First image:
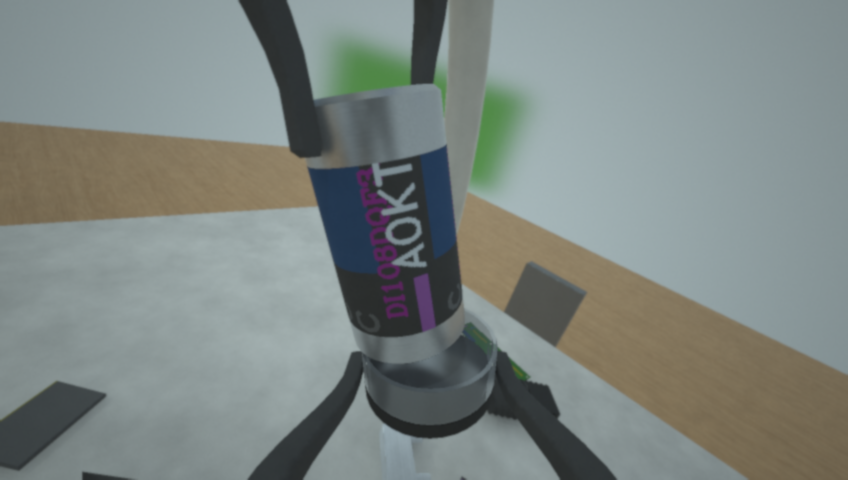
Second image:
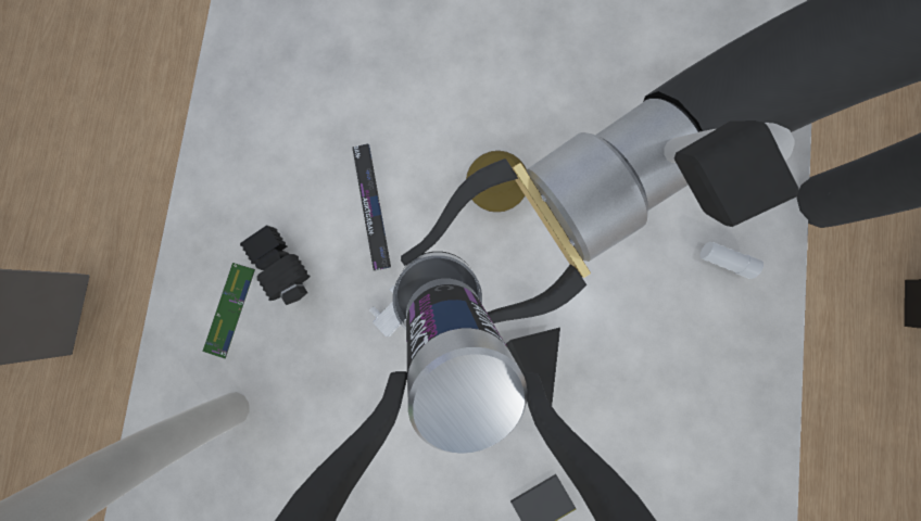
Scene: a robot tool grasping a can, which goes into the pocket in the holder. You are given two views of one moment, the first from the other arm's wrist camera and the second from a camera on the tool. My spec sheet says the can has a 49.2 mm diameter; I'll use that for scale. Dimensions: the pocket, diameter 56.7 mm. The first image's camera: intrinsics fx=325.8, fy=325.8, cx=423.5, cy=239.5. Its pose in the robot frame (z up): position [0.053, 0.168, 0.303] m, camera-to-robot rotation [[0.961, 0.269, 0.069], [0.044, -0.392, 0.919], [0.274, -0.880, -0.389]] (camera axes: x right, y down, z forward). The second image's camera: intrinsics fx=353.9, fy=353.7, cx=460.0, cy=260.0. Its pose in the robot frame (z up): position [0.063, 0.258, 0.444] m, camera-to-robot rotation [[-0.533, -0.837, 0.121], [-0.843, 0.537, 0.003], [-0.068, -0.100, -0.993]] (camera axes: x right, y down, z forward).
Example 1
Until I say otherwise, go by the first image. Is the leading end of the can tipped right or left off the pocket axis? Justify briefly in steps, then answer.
Leading end at [410, 325]
50 mm back along its center line: [390, 221]
If it were straight, that would be at [408, 219]
The difference has a component of 17.7 px left
At about 2.59 px/mm, that's 17.7 / 2.59 = 6.8 mm
Its rear end leans asin(6.8 / 50) = 8° that way, so its leading end points right
Answer: Right
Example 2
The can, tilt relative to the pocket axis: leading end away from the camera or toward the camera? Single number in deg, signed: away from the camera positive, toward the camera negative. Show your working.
Leading end at [410, 325]
50 mm back along its center line: [390, 221]
If it were straight, that would be at [408, 219]
The difference has a component of 0.3 px toward the camera
At about 0.85 px/mm, that's 0.3 / 0.85 = 0.4 mm
Its rear end leans asin(0.4 / 50) = 0° that way
Answer: 0
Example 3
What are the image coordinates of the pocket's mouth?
[429, 338]
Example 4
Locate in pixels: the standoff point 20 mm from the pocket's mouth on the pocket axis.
[429, 300]
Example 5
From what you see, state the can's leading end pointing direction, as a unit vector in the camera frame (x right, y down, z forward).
[0.14, 0.91, 0.39]
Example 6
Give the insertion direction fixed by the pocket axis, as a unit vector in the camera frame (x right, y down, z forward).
[0.00, 0.92, 0.38]
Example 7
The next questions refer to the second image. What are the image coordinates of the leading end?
[443, 313]
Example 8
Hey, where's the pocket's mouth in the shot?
[437, 299]
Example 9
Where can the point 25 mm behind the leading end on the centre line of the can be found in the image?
[448, 329]
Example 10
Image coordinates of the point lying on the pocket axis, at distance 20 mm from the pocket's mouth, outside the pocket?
[438, 308]
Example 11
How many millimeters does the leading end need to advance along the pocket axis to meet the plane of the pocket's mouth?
5.9 mm
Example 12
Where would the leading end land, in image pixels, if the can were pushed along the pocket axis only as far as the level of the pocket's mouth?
[443, 310]
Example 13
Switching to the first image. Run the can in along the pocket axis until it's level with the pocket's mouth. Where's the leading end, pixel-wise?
[410, 336]
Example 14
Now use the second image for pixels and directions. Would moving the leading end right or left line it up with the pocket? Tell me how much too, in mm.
3.5 mm left
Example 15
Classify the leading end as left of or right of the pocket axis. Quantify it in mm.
3.5 mm right
